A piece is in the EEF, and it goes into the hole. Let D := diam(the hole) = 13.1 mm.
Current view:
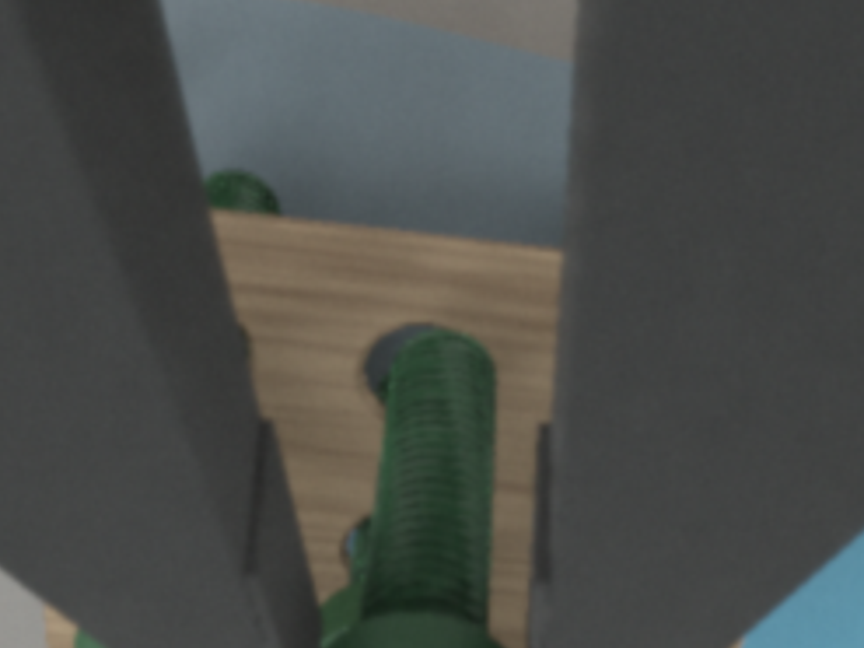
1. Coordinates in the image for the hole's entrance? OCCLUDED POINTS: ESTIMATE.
(420, 378)
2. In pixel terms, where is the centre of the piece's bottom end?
(444, 372)
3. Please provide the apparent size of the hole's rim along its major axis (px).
115 px
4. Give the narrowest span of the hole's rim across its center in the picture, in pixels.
97 px
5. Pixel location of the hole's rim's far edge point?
(416, 426)
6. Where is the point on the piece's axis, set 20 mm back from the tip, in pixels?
(435, 480)
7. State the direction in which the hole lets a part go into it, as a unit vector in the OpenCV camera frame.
[0.07, -0.63, 0.77]
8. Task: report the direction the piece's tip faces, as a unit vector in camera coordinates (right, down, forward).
[0.07, -0.63, 0.77]
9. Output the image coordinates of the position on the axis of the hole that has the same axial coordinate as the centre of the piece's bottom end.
(419, 390)
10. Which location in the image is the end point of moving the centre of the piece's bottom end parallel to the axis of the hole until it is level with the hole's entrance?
(445, 360)
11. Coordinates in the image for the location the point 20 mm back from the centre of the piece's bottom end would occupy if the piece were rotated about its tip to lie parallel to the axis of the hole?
(435, 480)
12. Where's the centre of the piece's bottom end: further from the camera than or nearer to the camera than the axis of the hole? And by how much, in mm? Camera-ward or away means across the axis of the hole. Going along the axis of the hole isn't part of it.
nearer, 2.7 mm
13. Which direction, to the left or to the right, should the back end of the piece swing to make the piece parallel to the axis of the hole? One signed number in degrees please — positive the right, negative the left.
0
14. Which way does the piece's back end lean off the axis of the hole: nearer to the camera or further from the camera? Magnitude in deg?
0°
